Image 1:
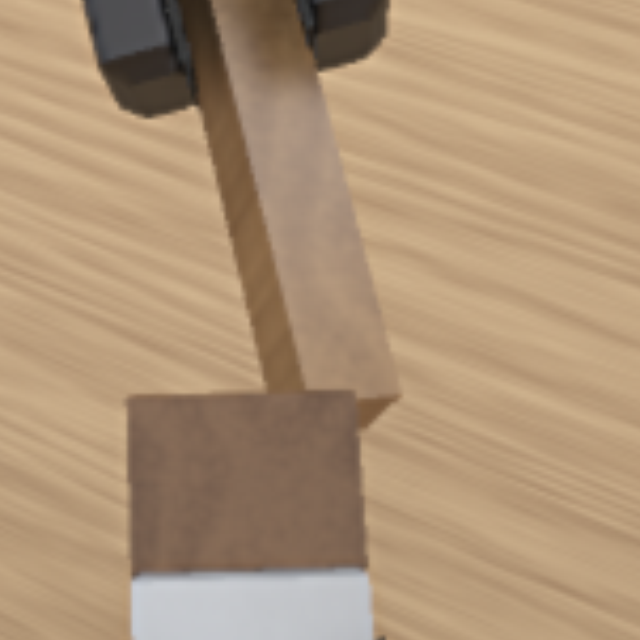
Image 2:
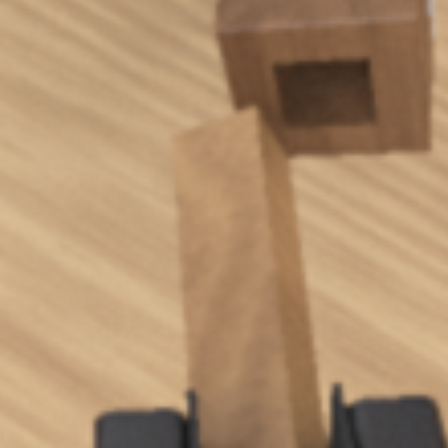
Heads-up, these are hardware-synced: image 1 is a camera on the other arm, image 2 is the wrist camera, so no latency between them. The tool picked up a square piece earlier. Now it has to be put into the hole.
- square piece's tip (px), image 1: [339, 417]
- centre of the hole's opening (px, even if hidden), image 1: [234, 427]
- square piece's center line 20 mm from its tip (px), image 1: [287, 210]
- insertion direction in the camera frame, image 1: [0.03, 0.96, -0.28]
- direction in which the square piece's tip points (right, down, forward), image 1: [0.20, 0.94, -0.27]
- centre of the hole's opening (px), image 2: [325, 94]
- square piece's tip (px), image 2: [231, 148]
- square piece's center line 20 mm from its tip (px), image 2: [248, 318]
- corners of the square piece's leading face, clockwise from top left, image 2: [171, 136], [255, 105], [289, 161], [208, 189]
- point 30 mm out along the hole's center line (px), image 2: [304, 369]
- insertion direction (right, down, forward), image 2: [0.12, -0.80, 0.58]
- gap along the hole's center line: 2.1 mm
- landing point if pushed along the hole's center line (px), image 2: [233, 131]
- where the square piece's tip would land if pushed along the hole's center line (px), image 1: [340, 441]
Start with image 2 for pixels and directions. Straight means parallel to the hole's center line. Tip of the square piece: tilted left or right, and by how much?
Left by 9°
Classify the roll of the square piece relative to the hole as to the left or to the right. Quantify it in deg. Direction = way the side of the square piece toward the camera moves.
14° left
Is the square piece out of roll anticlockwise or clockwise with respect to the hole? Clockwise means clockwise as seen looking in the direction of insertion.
anticlockwise
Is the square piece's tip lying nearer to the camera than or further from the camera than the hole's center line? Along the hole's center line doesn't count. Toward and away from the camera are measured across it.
further
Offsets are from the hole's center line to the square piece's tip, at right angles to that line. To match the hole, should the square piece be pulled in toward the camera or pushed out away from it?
Pulled in
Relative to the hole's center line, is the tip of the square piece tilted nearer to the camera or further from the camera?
further
